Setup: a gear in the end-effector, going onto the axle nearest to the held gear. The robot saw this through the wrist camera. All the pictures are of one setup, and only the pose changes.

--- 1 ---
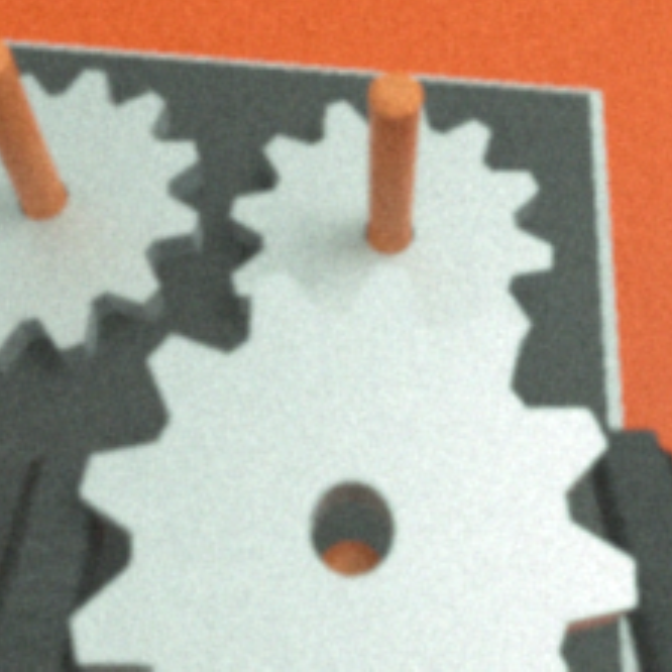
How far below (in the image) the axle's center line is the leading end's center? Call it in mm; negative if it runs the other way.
-2.6
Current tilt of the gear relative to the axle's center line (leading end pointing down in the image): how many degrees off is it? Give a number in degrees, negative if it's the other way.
-1
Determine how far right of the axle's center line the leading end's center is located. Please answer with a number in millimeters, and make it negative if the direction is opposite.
0.0
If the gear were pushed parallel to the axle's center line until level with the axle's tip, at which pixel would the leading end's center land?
(351, 550)

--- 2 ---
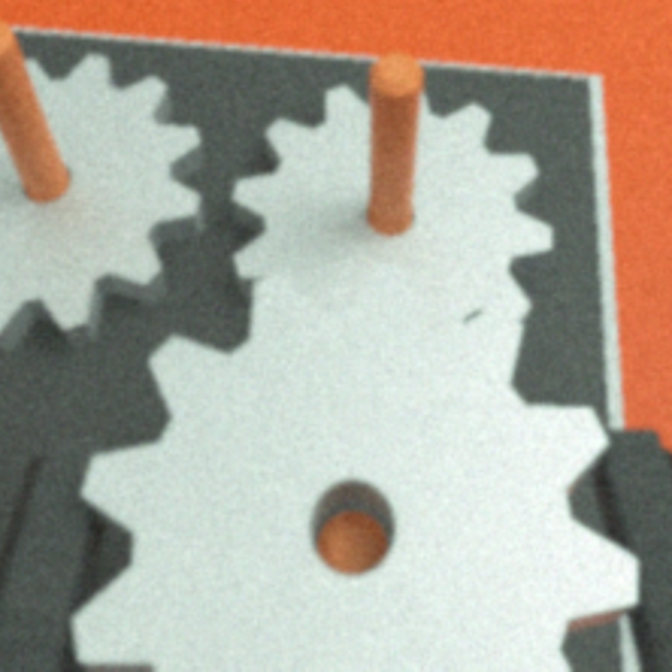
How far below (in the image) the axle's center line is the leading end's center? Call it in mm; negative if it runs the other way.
0.0
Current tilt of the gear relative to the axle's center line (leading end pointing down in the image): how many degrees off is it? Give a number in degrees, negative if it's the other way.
0
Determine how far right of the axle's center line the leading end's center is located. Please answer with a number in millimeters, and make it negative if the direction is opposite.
0.0
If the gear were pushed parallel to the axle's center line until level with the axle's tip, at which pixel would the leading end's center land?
(353, 547)

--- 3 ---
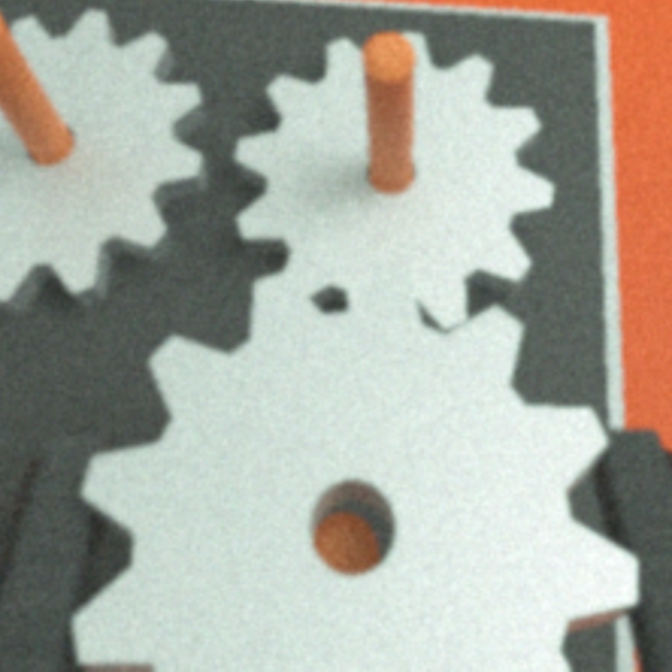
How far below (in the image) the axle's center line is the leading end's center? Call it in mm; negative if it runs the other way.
0.0
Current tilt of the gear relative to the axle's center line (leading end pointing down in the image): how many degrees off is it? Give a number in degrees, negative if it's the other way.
+7
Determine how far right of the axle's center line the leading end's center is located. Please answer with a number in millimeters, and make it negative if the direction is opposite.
+1.3
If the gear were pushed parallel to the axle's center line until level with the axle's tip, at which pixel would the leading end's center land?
(354, 551)
